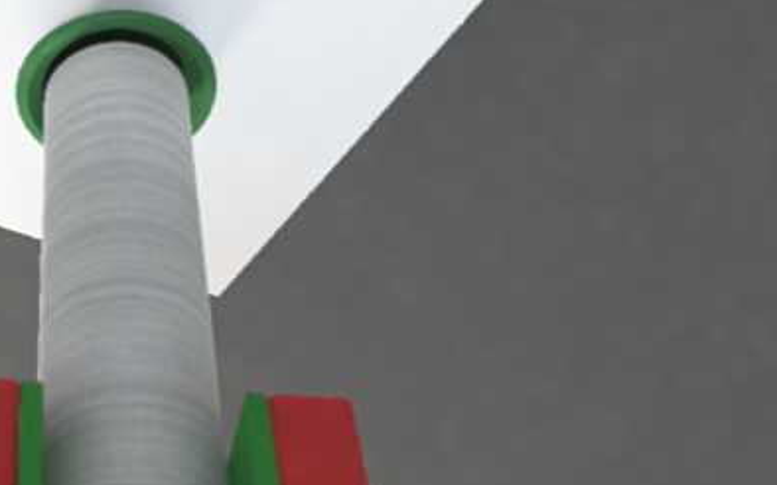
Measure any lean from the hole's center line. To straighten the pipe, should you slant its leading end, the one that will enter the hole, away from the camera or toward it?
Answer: toward
